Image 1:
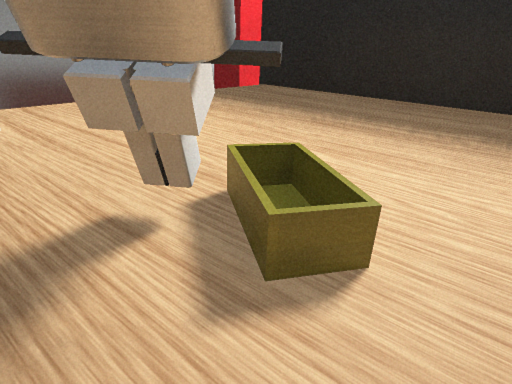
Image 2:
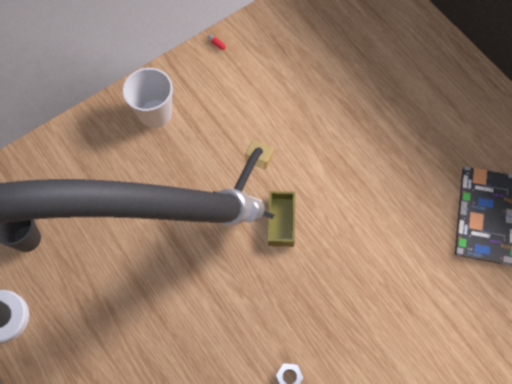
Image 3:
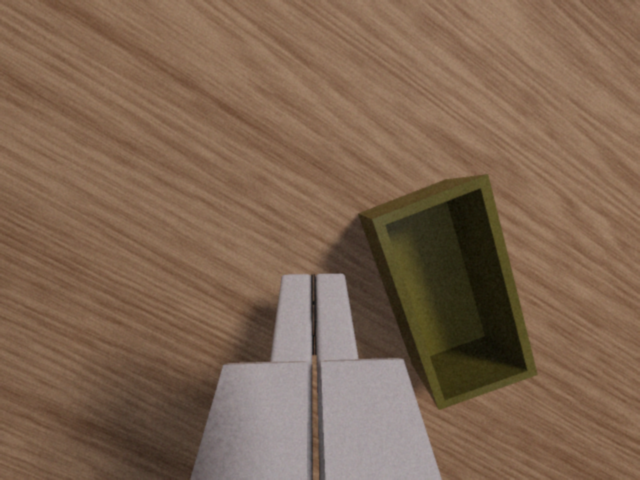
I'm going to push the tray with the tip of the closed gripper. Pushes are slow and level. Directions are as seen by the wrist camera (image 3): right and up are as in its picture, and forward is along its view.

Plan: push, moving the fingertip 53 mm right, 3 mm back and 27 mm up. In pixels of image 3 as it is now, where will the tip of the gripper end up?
(436, 231)

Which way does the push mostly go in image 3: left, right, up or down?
right

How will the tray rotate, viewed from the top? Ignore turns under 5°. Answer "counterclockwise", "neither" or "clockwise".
clockwise
